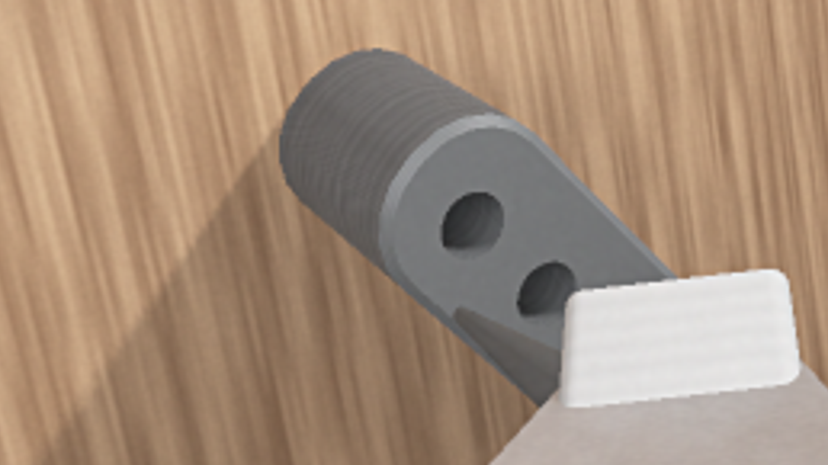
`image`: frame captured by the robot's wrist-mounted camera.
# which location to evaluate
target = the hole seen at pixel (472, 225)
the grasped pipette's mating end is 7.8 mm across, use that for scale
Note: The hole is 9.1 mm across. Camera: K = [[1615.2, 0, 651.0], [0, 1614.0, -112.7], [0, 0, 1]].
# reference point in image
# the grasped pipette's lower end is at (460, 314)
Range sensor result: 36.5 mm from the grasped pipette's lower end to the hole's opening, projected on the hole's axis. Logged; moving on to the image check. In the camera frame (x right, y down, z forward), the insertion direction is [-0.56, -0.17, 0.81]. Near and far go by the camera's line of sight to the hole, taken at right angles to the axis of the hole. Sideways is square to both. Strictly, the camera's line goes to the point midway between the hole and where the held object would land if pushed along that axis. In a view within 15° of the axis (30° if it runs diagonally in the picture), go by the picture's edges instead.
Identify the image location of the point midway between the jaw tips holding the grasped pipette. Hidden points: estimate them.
(701, 458)

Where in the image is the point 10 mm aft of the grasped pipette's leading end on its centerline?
(506, 347)

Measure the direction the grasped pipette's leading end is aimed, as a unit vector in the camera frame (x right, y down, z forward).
[-0.54, -0.09, 0.84]

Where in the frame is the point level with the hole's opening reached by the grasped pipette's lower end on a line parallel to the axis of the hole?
(318, 196)

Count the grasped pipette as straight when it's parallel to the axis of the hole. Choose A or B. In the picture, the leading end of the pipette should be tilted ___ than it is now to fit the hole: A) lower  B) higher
B

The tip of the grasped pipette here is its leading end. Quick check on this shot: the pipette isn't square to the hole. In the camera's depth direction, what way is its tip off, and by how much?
Away from the camera, 4°

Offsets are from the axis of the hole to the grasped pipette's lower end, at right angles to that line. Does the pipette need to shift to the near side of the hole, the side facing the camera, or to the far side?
far

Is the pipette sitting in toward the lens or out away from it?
in
